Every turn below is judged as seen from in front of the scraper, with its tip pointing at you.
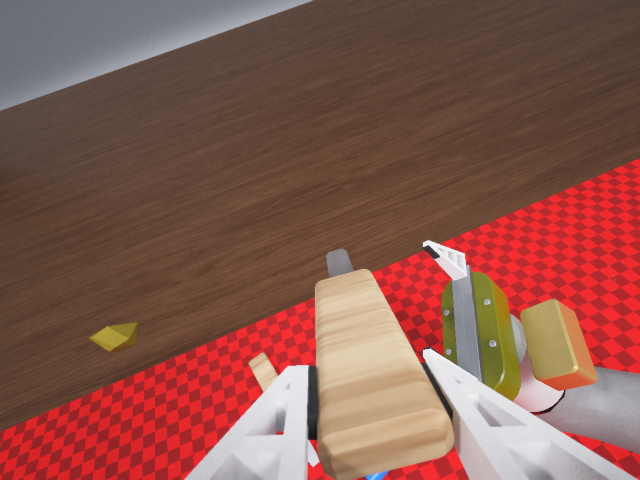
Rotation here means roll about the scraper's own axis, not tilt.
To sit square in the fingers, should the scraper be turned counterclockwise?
yes
